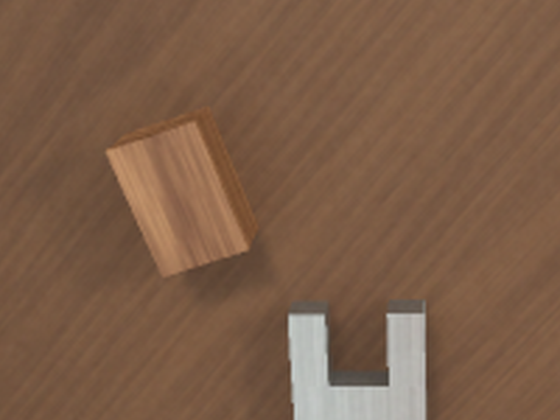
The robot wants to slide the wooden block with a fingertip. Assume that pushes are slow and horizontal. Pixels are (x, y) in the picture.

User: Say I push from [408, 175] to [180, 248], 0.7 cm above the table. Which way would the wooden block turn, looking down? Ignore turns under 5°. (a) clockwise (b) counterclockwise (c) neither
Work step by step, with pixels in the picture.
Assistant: In the picture, it goes mostly left.
The center of mass is at [185, 191].
The push's line passes below the center of mass.
Pushing left, below the center of mass, turns it clockwise.
Answer: a
